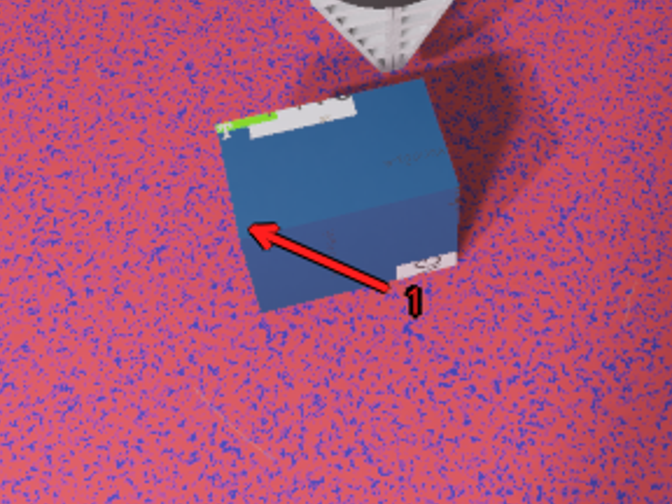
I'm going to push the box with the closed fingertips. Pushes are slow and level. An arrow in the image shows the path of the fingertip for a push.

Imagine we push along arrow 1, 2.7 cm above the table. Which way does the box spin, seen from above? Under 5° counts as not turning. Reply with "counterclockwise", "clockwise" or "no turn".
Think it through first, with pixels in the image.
The push goes from [384, 287] to [253, 229].
In the image, it goes mostly left.
The center of mass is at [340, 197]. Projected to the push's height, it's at [341, 204].
The push's line passes below the center of mass.
Pushing left, below the center of mass, turns it clockwise.
Answer: clockwise
